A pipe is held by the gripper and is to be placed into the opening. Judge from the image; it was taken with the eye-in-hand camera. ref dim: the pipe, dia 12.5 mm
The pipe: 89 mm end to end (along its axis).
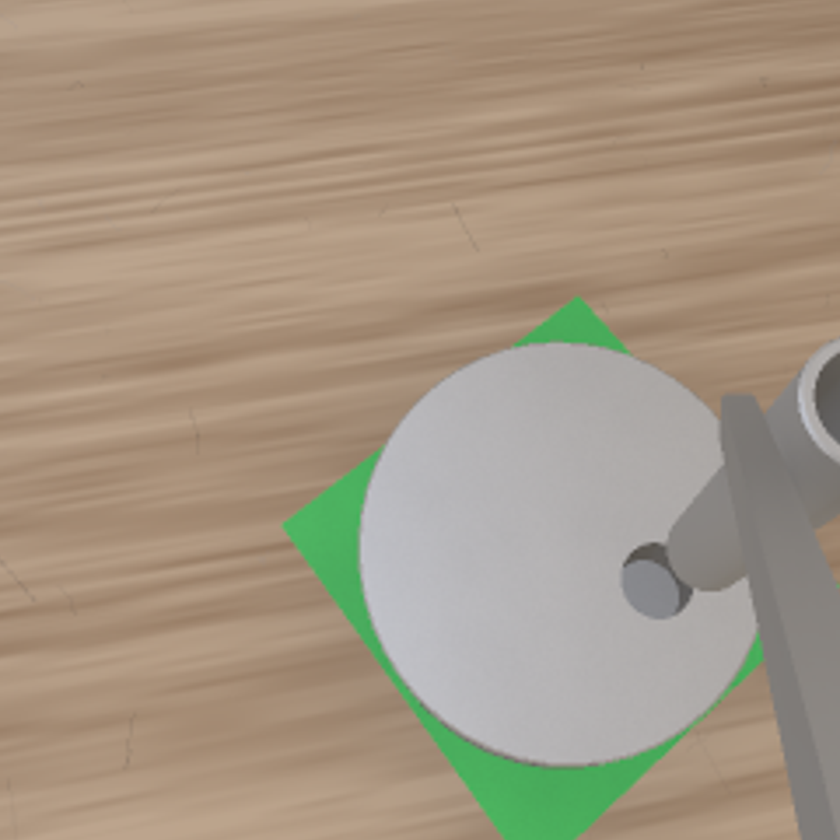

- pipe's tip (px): (706, 549)
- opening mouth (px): (657, 580)
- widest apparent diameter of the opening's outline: 77 px
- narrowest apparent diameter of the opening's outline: 71 px
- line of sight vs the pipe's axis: 12 degrees
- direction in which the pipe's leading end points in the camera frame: [0.00, 0.43, 0.90]
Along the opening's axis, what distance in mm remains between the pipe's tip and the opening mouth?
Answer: Hard to tell when looking along the axis: roughly 23 to 46 mm. A look from the side would help.
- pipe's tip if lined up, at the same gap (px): (680, 552)
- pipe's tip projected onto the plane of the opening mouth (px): (680, 578)
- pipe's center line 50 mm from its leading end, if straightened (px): (779, 472)
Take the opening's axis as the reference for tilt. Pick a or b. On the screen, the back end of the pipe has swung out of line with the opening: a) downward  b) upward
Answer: a
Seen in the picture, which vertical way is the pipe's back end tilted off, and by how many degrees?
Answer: Down, 2°
